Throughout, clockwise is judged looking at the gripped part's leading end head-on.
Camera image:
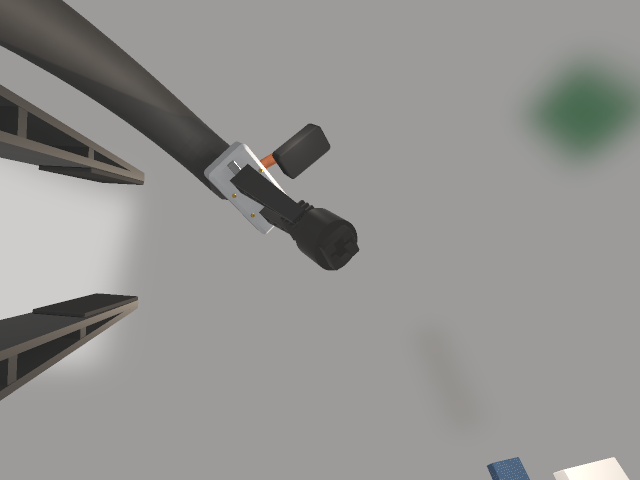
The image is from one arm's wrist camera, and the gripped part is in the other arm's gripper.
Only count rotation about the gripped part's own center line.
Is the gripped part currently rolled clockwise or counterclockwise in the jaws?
Clockwise
